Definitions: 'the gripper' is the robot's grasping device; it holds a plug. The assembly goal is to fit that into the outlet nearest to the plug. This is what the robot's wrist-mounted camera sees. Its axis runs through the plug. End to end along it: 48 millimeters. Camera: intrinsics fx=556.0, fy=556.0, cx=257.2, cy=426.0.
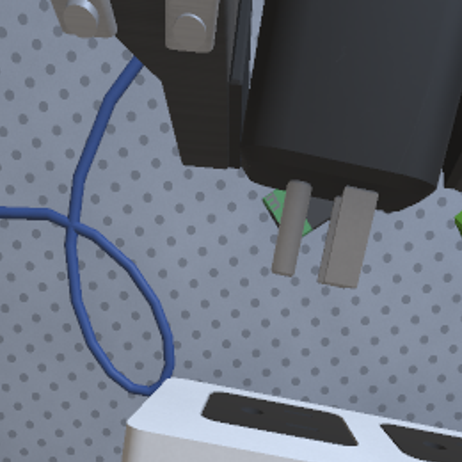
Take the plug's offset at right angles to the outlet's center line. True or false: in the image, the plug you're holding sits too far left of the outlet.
False
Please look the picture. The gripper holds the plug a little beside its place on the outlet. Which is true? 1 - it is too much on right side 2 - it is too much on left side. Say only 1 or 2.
1
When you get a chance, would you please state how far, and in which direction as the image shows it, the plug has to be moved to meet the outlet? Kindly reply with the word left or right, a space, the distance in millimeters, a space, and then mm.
left 0.9 mm
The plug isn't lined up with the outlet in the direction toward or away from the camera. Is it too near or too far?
Too near
